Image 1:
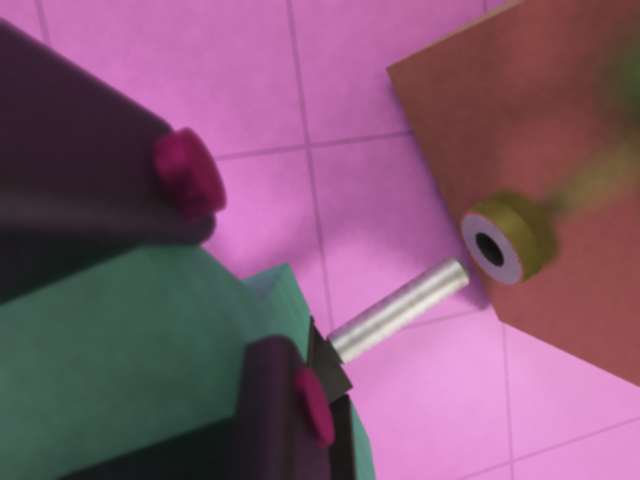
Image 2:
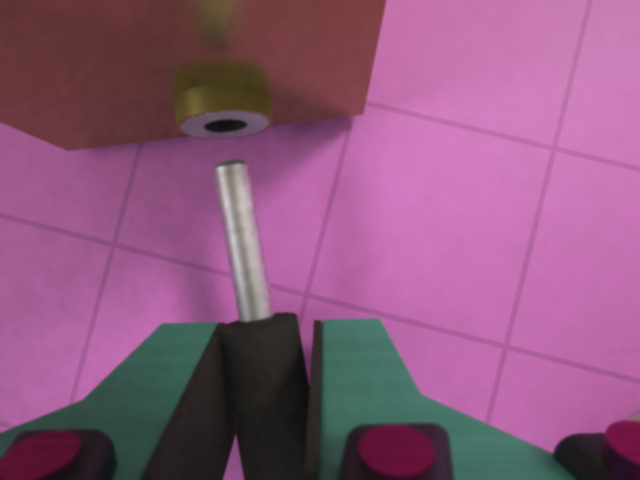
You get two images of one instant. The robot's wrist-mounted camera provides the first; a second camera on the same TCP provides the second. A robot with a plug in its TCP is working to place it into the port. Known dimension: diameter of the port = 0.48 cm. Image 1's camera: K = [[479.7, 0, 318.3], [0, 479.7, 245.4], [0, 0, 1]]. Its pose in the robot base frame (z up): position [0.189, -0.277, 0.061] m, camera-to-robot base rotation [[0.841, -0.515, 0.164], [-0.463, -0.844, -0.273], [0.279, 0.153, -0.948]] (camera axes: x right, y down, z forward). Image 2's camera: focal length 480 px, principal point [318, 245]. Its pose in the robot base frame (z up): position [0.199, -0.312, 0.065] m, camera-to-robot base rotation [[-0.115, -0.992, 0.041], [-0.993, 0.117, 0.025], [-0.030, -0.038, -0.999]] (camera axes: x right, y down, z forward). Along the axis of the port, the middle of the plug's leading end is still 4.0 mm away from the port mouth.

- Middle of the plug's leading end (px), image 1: [461, 267]
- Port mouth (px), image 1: [489, 249]
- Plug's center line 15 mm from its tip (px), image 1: [353, 338]
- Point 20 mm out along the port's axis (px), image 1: [347, 342]
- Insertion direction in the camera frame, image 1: [0.84, -0.51, 0.16]
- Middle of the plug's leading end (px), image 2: [229, 162]
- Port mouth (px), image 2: [225, 125]
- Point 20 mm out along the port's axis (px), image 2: [245, 306]
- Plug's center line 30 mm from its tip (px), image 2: [275, 425]
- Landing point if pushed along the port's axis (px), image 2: [225, 126]
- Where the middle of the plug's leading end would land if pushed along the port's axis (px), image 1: [489, 249]

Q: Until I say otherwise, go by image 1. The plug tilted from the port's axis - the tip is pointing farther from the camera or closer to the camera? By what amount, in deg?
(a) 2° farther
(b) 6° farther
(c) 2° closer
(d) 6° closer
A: d

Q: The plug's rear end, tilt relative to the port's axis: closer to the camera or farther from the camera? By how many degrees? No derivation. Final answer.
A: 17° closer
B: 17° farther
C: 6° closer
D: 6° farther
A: D

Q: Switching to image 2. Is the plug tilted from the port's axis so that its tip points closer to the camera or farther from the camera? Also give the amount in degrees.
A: Closer, 5°
